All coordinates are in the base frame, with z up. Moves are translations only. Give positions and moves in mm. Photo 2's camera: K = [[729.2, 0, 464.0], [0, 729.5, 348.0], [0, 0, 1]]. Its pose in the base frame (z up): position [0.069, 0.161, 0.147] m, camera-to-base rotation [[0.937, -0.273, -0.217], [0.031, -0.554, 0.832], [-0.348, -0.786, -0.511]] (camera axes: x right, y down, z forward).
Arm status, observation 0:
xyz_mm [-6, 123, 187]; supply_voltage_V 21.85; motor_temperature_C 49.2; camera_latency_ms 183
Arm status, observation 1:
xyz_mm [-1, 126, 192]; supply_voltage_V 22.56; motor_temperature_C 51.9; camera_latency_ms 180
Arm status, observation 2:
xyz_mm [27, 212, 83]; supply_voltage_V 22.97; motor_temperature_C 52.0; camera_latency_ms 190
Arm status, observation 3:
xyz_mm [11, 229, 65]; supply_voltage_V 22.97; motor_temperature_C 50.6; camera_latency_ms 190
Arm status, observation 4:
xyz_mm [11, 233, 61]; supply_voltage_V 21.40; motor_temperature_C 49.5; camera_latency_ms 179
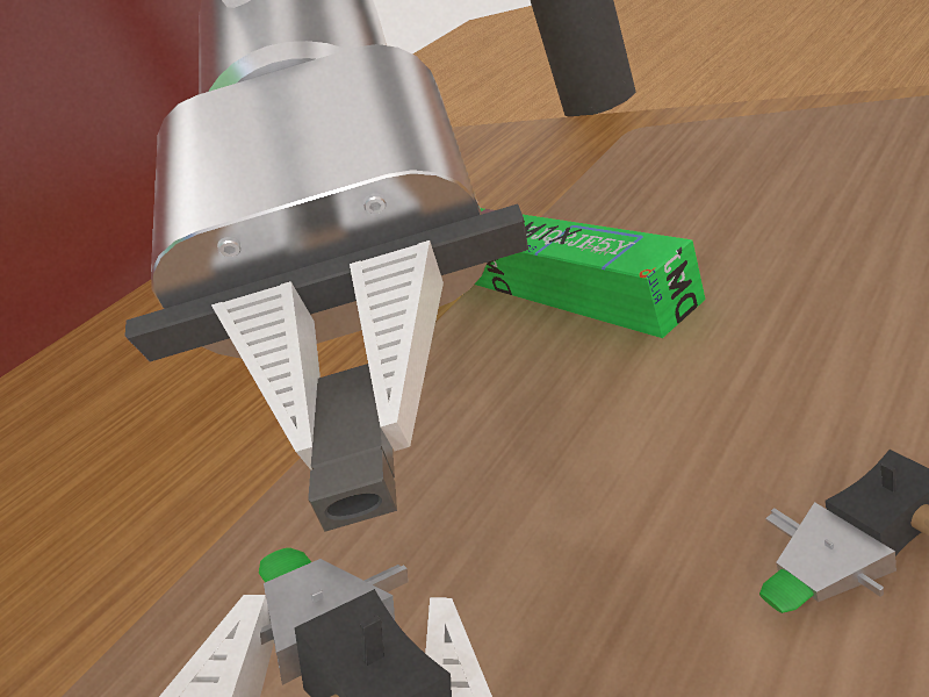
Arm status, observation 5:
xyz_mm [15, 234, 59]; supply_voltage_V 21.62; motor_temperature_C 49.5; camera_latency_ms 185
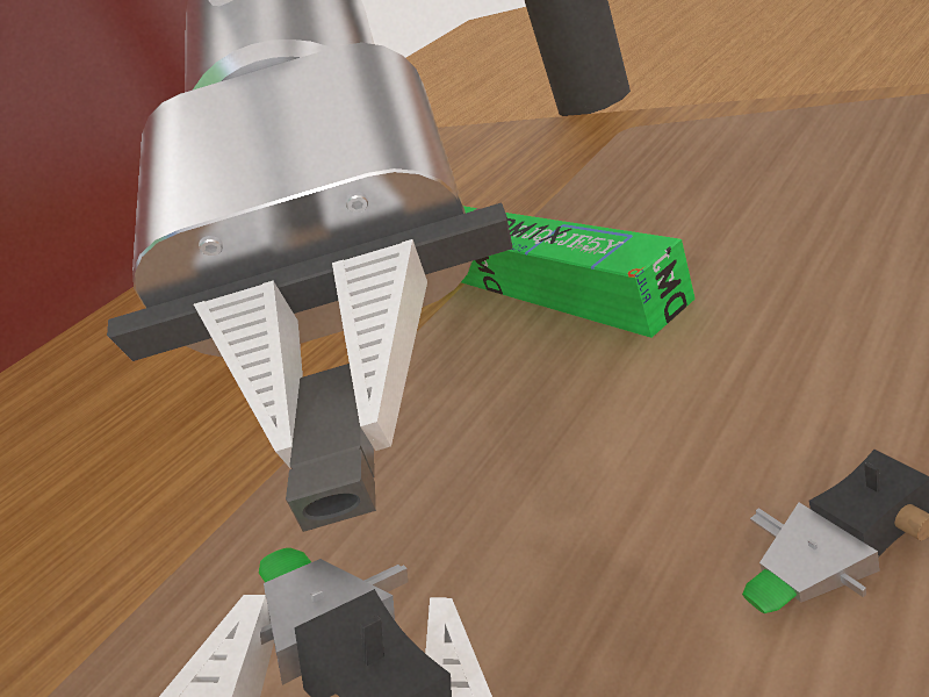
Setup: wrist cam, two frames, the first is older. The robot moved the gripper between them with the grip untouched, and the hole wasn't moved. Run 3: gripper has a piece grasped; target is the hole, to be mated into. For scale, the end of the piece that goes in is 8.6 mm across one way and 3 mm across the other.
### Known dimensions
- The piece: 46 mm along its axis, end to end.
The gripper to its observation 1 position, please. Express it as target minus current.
[-16, -108, 133]

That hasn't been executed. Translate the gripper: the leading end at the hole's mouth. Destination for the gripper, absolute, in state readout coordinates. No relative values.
[26, 240, 61]
